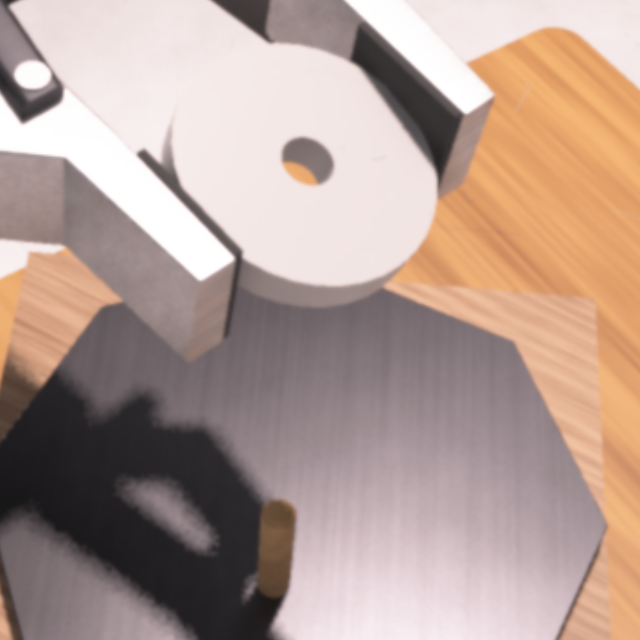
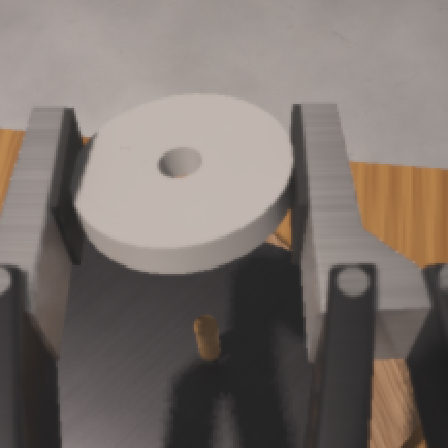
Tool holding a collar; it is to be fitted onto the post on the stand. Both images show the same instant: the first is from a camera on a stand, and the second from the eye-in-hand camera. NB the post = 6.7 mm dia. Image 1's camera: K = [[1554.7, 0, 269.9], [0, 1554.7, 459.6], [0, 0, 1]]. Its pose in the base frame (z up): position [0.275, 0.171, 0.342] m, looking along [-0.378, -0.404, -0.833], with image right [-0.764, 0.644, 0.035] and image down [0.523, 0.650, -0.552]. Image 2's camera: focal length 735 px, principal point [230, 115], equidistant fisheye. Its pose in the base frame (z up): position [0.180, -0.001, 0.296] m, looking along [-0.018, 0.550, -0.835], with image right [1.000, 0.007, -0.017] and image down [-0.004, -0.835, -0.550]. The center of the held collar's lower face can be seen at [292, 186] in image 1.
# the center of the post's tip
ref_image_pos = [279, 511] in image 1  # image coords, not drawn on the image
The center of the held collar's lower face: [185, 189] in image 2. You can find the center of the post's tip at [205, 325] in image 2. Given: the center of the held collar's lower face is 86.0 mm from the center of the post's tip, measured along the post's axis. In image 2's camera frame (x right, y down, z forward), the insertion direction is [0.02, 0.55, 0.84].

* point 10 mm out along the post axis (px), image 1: [281, 482]
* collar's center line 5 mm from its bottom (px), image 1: [304, 167]
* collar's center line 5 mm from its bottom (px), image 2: [181, 169]
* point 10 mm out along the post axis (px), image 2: [203, 314]
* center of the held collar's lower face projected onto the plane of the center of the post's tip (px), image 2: [207, 330]
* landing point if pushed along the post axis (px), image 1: [271, 507]
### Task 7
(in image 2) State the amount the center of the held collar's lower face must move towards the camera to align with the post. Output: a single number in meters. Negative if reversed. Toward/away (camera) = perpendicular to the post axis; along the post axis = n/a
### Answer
-0.002
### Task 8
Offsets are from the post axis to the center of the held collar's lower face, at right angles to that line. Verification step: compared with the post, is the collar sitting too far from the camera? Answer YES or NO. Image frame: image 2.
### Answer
NO
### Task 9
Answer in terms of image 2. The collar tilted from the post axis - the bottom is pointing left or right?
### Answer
right
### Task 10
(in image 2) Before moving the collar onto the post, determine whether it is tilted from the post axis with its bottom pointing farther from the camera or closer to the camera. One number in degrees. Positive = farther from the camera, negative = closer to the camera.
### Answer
-19
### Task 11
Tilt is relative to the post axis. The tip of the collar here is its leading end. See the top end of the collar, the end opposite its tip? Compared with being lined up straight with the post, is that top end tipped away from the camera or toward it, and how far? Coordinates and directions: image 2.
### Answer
Away from the camera, 19 degrees.
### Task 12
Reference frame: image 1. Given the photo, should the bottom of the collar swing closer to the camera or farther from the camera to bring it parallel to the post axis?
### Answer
closer
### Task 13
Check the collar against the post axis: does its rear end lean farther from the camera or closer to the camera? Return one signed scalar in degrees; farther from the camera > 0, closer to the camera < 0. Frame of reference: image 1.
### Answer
-9
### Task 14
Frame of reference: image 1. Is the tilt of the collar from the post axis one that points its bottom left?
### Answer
yes
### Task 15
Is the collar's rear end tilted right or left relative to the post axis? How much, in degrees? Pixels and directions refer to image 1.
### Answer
17° right
